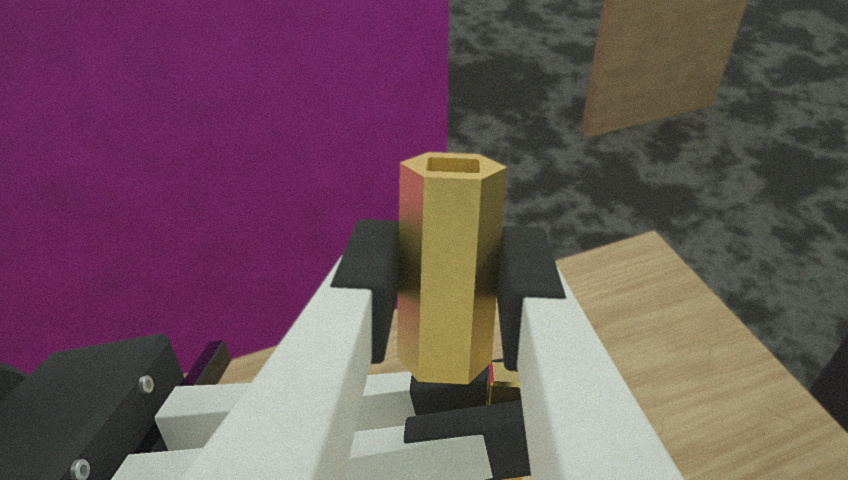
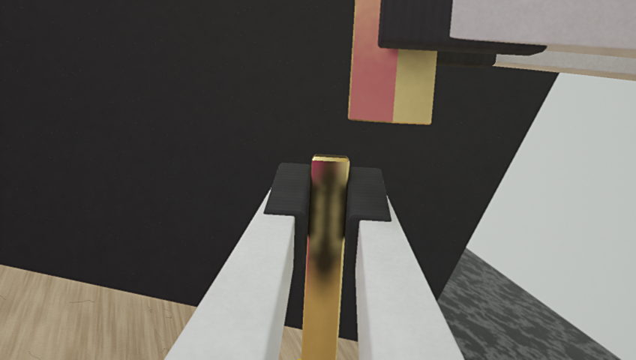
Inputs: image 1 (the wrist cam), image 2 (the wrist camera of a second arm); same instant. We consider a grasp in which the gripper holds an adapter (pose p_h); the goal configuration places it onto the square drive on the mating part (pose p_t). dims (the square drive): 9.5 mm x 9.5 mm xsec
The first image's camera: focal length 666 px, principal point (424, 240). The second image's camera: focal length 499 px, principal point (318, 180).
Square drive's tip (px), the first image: (510, 372)
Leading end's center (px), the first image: (444, 360)
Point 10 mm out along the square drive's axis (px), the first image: (513, 334)
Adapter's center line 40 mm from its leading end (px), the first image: (452, 179)
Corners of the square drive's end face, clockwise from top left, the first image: (492, 362), (525, 363), (529, 383), (493, 381)
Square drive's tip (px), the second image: (330, 156)
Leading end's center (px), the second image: (387, 121)
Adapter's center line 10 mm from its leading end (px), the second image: (390, 76)
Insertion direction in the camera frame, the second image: [-0.05, 0.99, 0.14]
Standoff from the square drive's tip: 9.8 mm
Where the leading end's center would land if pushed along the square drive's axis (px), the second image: (384, 165)
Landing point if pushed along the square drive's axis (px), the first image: (442, 399)
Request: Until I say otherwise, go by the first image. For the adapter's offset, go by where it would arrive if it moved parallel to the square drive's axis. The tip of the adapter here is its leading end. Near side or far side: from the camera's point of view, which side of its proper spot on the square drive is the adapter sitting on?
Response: Near side
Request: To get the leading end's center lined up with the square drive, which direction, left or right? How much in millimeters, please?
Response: Right, 14.7 mm
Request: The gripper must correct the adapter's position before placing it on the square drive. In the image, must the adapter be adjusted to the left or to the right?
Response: To the right
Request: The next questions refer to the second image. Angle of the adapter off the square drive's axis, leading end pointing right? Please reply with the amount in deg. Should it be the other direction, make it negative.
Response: 0
